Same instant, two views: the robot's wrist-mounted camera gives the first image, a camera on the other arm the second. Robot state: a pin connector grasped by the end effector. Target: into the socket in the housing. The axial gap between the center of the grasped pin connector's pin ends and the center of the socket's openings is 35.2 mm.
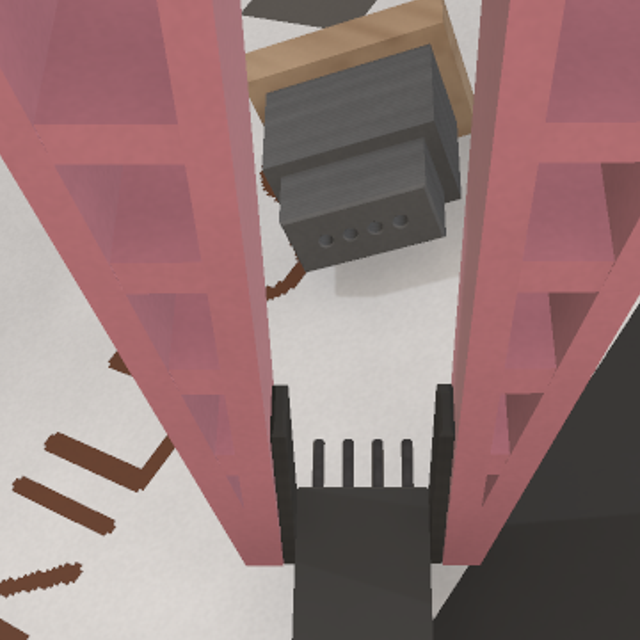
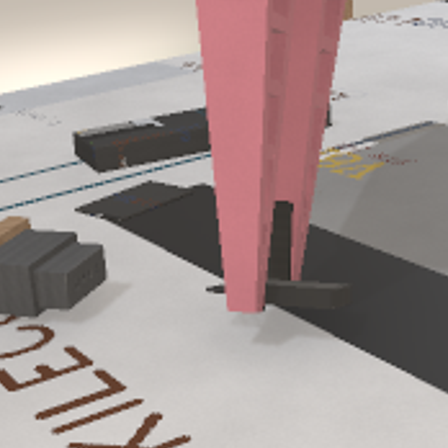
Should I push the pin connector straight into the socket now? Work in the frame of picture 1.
No. Twist the pin connector 19 degrees anticlockwise, as seen from its rear end. Then guide it straight in.
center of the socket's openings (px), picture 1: (363, 231)
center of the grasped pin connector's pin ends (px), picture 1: (362, 442)
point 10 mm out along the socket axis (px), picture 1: (363, 286)
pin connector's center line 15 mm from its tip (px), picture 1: (362, 547)
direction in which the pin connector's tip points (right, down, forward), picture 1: [0.00, -0.86, 0.52]
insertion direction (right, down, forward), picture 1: [0.00, -0.86, 0.51]
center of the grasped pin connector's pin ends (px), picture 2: (216, 287)
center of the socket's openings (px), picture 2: (87, 276)
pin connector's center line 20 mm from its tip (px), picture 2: (297, 293)
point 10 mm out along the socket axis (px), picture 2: (122, 279)
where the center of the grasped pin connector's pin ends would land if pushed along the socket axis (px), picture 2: (87, 277)
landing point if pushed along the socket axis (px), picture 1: (362, 232)
